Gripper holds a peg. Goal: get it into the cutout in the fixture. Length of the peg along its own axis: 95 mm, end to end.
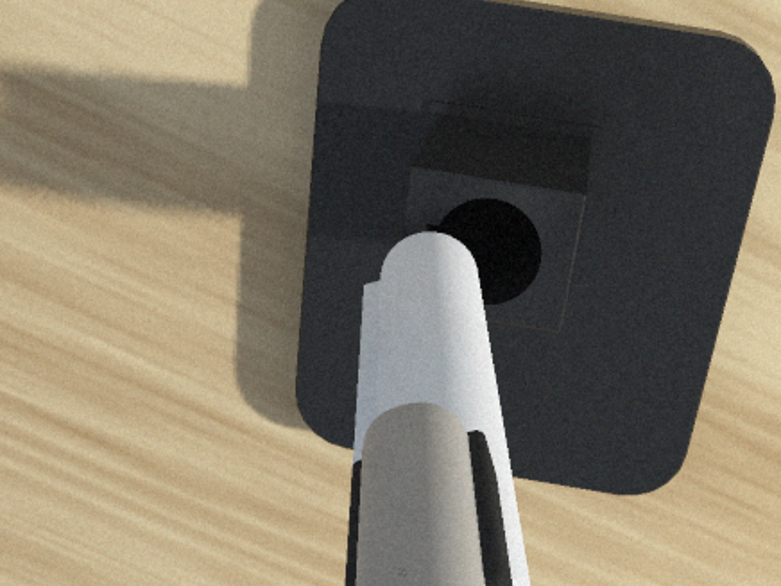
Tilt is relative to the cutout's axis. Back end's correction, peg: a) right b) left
b
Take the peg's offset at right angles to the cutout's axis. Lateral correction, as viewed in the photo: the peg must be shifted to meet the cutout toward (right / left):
Right
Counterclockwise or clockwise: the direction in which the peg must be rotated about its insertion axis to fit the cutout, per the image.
clockwise
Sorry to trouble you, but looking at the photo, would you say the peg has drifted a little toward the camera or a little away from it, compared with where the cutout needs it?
away
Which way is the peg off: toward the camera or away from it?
Away from the camera, 5 mm.
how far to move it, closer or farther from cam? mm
closer, 5 mm
